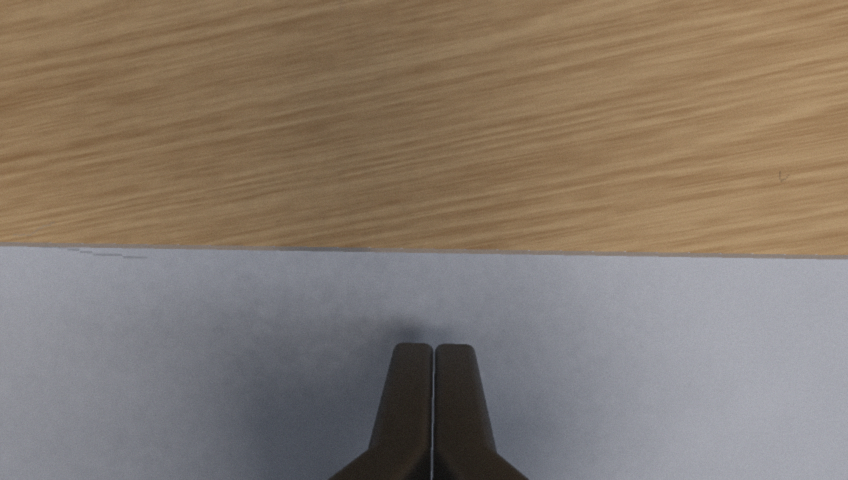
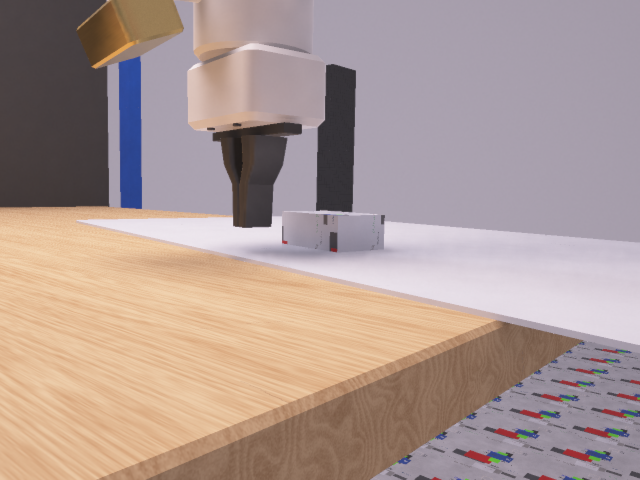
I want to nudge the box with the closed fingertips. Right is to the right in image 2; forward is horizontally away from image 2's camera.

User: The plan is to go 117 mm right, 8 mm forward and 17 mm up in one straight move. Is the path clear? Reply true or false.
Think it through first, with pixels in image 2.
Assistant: Path of the gripper's tip: [252, 226] to [433, 204]
Height above the table: 16 mm to 32 mm
After 41 mm, a finger hits the box at [330, 214].
Answer: false
